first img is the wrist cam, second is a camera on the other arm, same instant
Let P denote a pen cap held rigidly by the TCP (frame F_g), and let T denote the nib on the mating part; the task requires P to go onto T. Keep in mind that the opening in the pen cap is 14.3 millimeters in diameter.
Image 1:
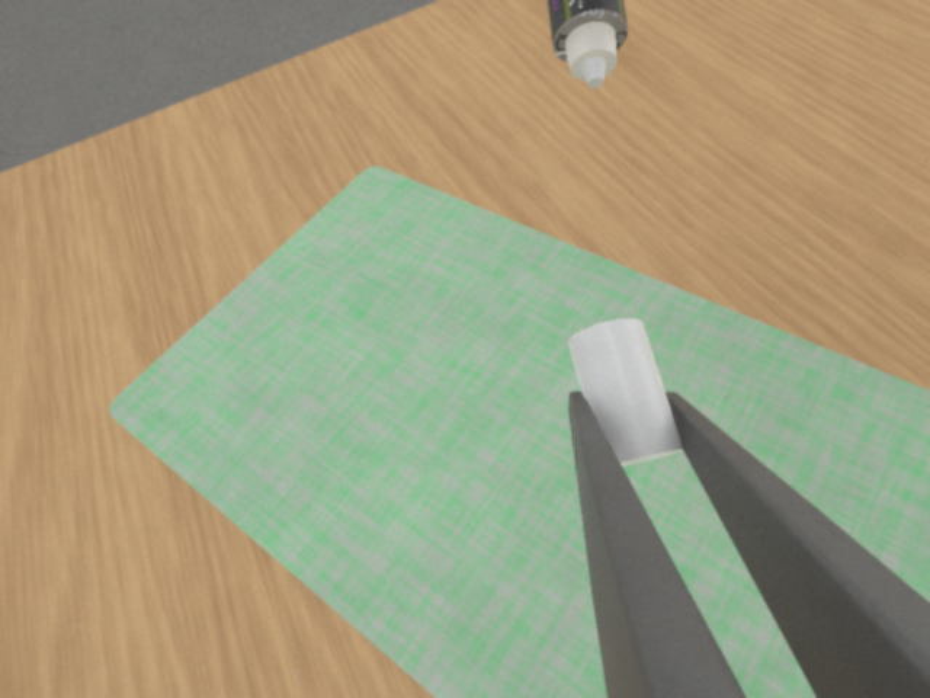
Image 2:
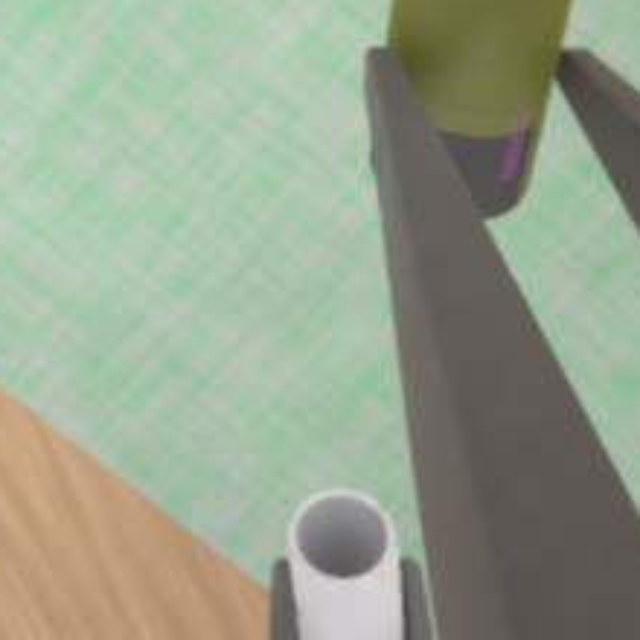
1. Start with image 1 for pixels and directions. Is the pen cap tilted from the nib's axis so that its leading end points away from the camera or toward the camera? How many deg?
1° away

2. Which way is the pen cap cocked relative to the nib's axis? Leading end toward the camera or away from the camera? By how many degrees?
1° away

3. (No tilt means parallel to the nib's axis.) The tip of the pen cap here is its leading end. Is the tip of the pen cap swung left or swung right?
It's swung left.

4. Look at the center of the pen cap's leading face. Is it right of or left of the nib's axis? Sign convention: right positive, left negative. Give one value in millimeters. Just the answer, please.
-5

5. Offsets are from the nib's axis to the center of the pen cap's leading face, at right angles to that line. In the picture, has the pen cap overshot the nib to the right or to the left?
It has overshot to the left.
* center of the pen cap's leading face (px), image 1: (604, 332)
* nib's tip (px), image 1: (595, 82)
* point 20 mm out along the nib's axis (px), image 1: (605, 153)
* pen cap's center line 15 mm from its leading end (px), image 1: (623, 395)
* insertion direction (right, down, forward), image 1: [-0.06, -0.97, 0.25]
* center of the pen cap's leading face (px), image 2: (341, 535)
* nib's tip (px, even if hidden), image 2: (433, 243)
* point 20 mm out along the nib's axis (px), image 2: (413, 348)
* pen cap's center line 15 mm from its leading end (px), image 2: (347, 593)
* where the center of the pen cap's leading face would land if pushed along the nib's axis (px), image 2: (390, 237)
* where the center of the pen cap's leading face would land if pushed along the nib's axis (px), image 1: (574, 87)
